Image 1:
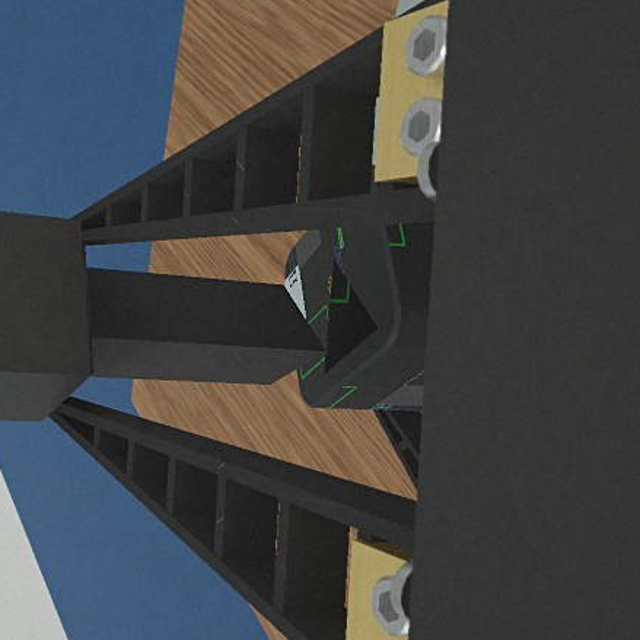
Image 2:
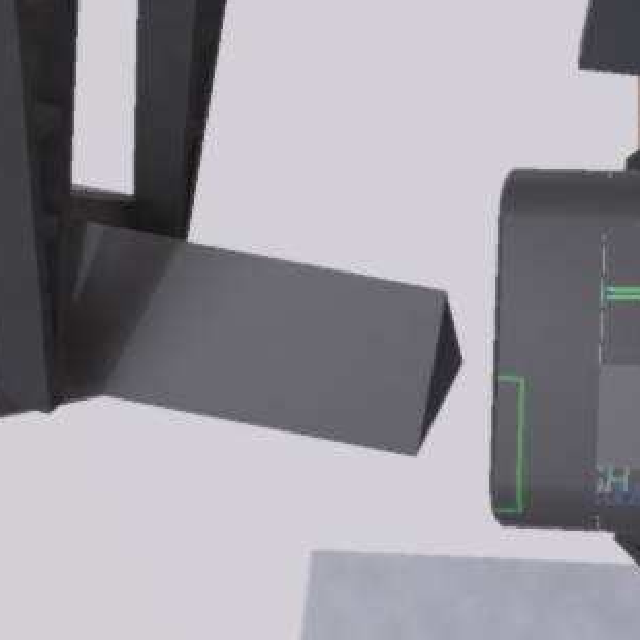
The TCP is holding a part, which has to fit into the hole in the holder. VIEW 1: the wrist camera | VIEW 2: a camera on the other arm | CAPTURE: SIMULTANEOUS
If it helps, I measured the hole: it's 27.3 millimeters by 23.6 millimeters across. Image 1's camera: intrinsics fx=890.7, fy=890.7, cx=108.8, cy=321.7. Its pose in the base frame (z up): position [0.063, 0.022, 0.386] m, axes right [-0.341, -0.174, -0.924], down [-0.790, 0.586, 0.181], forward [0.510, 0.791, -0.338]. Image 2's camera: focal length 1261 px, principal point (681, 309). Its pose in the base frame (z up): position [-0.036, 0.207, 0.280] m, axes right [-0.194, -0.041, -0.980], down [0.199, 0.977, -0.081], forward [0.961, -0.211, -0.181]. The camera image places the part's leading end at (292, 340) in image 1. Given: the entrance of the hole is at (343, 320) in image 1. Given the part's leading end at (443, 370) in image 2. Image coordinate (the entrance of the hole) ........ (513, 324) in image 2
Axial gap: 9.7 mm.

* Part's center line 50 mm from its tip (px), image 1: (85, 326)
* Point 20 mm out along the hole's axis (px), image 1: (259, 316)
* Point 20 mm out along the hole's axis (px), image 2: (380, 319)
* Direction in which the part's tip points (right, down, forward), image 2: [0.98, 0.19, -0.04]
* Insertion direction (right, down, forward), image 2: [1.00, 0.03, -0.08]
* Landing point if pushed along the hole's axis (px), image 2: (508, 372)
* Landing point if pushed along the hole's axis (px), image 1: (332, 341)

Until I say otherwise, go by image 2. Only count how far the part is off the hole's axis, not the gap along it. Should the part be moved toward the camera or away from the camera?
away from the camera

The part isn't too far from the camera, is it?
No, it isn't.

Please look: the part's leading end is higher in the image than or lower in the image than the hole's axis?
Lower

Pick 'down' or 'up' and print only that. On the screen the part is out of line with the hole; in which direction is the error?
down

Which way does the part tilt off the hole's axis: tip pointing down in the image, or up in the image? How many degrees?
Down, 8.9°

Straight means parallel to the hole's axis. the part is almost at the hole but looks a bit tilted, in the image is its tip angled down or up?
its tip is angled down.

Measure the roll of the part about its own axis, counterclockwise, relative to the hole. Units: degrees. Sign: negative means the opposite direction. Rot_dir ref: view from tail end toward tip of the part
-2.4

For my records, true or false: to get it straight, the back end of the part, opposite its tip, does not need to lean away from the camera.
False

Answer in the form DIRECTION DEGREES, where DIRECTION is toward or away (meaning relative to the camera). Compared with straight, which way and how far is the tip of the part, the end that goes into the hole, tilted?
away 2.9
